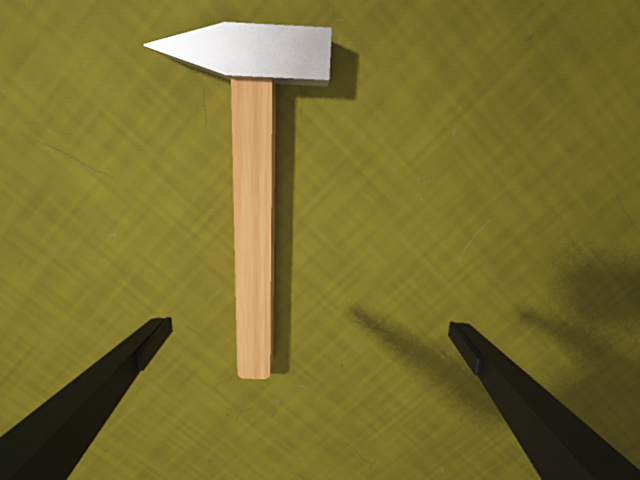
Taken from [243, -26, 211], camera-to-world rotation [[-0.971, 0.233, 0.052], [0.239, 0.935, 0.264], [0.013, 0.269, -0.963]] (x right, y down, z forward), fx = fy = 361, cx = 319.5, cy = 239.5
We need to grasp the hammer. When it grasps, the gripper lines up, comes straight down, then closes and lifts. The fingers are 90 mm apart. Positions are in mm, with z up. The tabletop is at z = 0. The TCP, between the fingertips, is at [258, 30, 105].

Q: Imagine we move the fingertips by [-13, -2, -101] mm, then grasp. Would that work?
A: No.

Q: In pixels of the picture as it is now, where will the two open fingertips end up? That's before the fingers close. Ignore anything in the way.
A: [258, 232] and [409, 235]

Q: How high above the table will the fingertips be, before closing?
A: 3 mm

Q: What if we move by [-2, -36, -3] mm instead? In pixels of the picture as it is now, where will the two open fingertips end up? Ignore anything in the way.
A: [141, 216] and [434, 222]

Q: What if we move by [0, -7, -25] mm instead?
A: [191, 275] and [422, 279]
